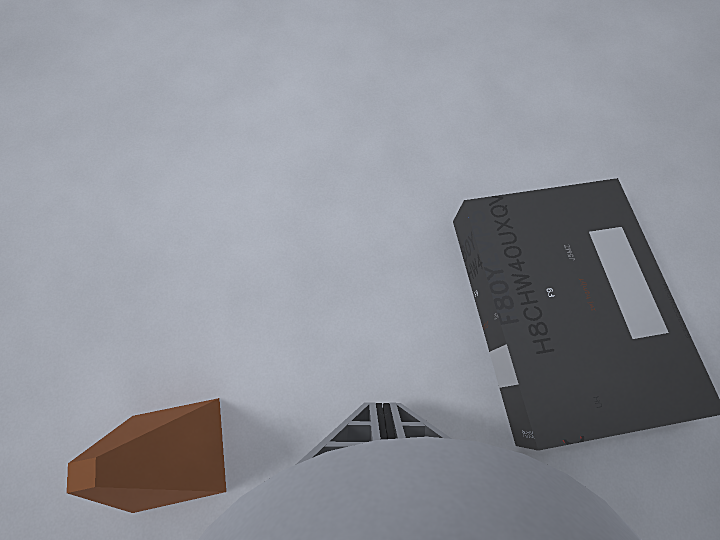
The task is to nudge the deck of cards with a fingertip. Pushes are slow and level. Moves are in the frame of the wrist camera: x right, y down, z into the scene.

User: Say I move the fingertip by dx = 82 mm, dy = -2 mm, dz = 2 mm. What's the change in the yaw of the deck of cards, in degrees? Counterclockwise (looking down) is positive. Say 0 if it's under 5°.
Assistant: 34

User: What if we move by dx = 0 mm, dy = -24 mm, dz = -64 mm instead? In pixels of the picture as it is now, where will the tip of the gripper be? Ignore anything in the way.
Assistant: (402, 418)

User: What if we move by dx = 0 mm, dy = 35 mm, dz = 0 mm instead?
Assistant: (382, 520)

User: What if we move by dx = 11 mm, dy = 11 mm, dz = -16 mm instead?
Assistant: (423, 475)

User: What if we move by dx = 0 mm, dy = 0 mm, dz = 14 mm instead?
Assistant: (379, 405)
